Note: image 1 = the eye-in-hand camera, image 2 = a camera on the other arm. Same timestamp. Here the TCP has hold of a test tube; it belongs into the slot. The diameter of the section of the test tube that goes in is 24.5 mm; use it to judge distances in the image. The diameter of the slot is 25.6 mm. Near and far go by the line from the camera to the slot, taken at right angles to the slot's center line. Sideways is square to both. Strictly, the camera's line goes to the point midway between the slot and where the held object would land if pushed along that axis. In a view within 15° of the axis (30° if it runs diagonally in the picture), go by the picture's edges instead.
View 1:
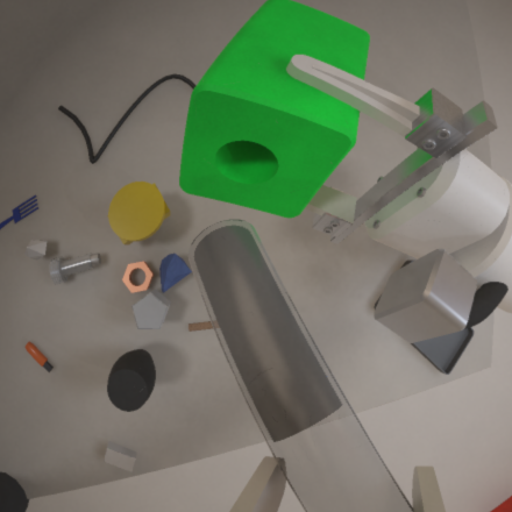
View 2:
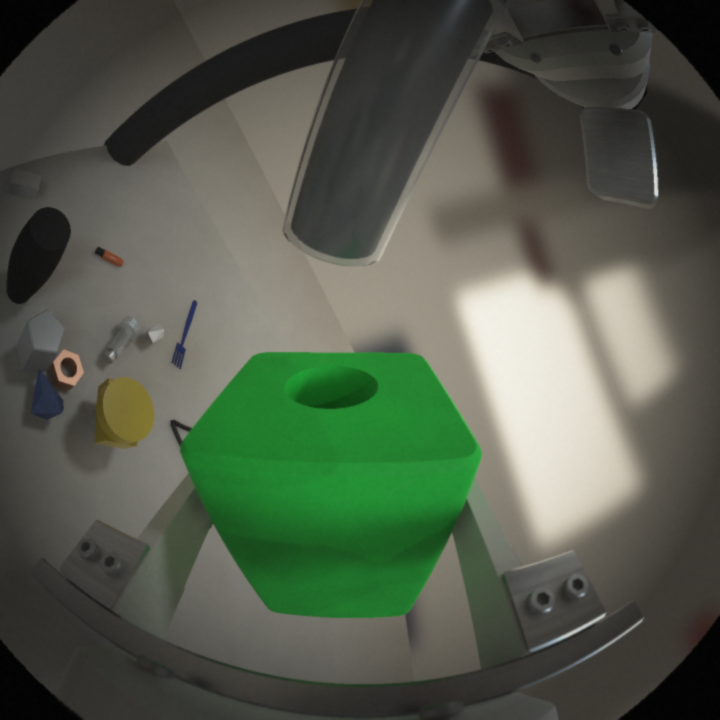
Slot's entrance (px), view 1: (246, 163)
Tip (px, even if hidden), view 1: (222, 245)
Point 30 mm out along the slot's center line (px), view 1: (226, 227)
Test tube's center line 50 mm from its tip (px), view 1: (283, 376)
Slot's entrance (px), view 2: (331, 384)
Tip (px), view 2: (332, 240)
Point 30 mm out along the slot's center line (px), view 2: (329, 271)
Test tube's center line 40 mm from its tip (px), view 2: (396, 79)
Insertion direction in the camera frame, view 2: [-0.01, 0.93, 0.36]
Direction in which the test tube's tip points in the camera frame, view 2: [-0.33, 0.62, 0.72]
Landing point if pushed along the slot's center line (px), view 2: (333, 384)
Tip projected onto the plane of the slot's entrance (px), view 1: (246, 162)
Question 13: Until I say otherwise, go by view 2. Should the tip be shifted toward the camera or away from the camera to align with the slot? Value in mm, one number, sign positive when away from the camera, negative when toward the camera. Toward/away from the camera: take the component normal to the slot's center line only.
0.1
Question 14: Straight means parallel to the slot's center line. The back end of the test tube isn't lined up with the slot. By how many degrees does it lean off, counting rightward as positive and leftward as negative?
+17°
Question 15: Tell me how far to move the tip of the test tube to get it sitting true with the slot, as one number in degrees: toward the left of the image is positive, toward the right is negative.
-17°
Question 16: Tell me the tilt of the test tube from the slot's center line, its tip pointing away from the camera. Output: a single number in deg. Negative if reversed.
29
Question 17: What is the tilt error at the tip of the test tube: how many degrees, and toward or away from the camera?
29° away from the camera
